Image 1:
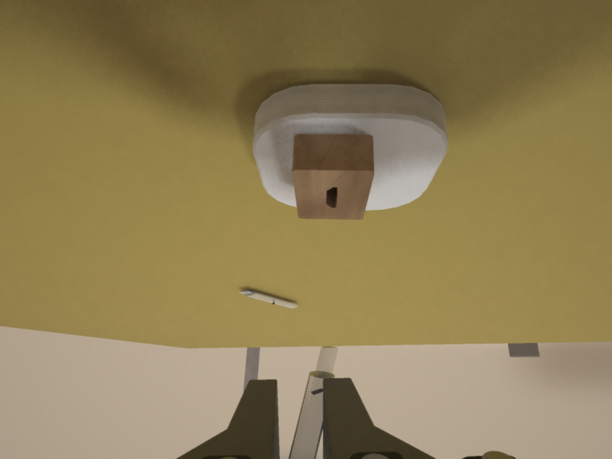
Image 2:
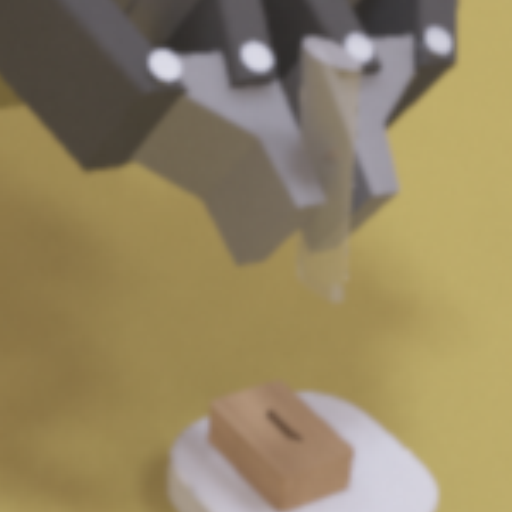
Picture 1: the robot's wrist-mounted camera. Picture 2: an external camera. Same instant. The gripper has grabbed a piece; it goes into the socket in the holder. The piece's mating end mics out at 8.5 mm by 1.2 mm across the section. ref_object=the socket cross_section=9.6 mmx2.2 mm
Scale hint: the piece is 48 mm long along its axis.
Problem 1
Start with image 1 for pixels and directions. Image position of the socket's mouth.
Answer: [331, 197]

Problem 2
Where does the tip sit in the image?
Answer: [329, 346]

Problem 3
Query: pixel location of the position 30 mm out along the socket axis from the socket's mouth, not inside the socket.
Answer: [329, 352]

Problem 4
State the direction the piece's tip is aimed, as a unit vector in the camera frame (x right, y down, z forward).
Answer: [0.25, -0.95, 0.17]

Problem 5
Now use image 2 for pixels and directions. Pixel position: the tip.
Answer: [318, 291]

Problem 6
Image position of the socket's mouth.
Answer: [282, 426]

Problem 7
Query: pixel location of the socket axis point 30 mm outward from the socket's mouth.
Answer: [302, 270]

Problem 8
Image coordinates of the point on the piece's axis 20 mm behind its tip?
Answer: [323, 198]

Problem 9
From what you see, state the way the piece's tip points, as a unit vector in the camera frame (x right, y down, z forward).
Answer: [-0.02, 0.75, 0.66]

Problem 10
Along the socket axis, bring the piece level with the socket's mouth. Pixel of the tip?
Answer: [297, 441]

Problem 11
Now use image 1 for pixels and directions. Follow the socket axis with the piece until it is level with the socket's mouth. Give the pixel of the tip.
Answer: [331, 207]

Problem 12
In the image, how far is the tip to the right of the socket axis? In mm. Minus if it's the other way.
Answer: -0.1

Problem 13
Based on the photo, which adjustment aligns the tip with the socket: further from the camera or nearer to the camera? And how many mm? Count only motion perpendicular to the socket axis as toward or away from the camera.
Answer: 4.5 mm nearer

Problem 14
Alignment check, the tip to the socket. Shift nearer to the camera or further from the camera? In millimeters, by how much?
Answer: 4.5 mm nearer

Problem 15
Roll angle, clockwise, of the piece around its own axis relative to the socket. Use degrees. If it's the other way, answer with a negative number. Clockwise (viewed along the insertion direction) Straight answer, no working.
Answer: -18

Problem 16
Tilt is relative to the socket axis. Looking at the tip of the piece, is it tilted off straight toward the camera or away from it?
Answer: Toward

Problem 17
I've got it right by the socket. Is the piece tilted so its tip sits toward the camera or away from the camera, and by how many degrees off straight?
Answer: Tip toward the camera, 10°
